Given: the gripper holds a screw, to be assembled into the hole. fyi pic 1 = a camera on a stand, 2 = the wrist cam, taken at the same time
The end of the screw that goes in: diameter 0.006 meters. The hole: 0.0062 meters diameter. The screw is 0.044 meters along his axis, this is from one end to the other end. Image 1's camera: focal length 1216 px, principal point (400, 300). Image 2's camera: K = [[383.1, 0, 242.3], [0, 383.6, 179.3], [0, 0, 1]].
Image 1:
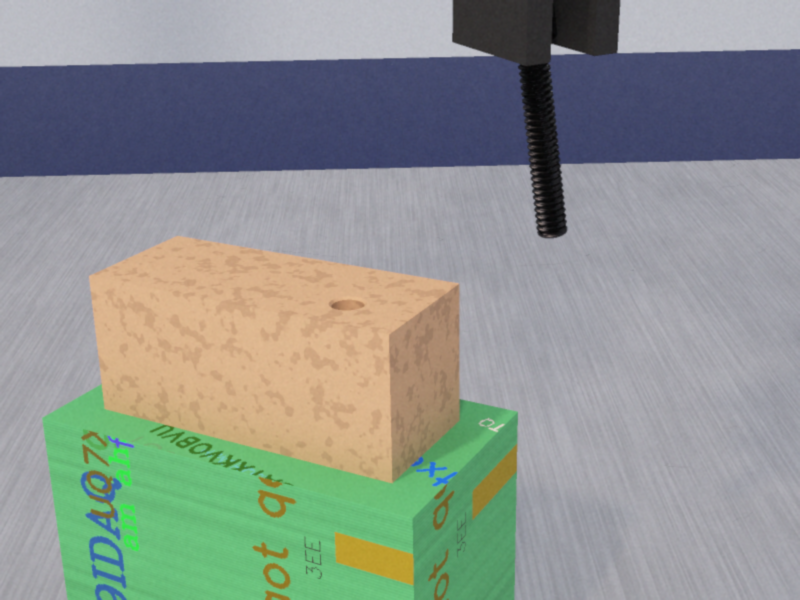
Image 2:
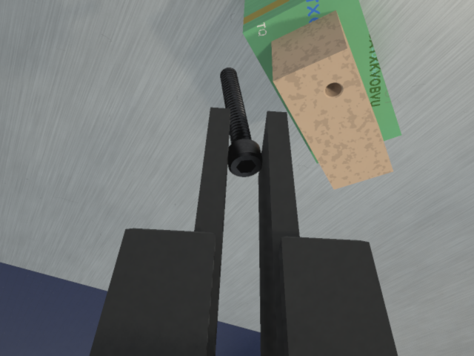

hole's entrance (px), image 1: (347, 303)
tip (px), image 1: (552, 232)
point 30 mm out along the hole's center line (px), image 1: (342, 145)
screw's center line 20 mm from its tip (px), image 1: (541, 133)
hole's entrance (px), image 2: (333, 90)
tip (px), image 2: (228, 74)
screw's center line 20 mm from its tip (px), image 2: (235, 111)
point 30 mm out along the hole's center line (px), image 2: (345, 144)
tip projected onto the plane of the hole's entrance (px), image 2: (229, 59)
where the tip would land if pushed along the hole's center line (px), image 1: (551, 279)
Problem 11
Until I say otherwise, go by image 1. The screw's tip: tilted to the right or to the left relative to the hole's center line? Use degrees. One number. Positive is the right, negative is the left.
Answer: 8
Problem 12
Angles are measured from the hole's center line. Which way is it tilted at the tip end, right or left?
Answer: right
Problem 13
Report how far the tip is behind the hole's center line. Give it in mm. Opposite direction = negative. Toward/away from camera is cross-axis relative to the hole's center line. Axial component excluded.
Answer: 12.2
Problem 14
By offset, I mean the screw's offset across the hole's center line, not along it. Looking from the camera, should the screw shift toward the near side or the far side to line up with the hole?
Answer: Near side
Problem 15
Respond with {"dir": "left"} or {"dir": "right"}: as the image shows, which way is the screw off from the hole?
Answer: {"dir": "right"}
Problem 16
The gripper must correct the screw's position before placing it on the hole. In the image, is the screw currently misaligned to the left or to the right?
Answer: To the right
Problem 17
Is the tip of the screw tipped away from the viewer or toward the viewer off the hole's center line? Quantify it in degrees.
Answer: 5° away
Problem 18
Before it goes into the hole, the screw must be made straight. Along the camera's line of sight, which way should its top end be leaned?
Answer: Away from the camera
